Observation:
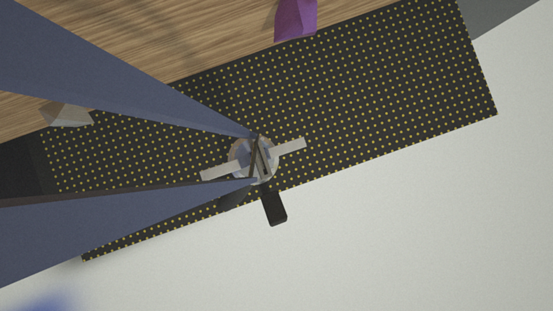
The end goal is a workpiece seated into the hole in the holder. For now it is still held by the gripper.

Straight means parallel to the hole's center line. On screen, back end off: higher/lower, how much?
Higher, 5°
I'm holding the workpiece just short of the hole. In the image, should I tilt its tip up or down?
Up
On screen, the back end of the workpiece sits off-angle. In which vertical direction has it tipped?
Up
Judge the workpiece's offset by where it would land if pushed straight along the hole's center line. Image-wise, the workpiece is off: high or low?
Low
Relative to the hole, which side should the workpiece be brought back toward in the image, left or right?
Right
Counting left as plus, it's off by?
6 mm
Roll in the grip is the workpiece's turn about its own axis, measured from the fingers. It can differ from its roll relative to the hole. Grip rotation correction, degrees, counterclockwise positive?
+8°
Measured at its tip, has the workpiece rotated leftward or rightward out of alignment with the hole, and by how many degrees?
Leftward, 3°
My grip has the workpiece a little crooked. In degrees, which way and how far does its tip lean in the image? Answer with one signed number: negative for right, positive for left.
3°
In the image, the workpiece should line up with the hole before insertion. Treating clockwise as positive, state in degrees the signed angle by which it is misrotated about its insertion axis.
+28°
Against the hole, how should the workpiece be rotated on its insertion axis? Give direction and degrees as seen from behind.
Anticlockwise 28°
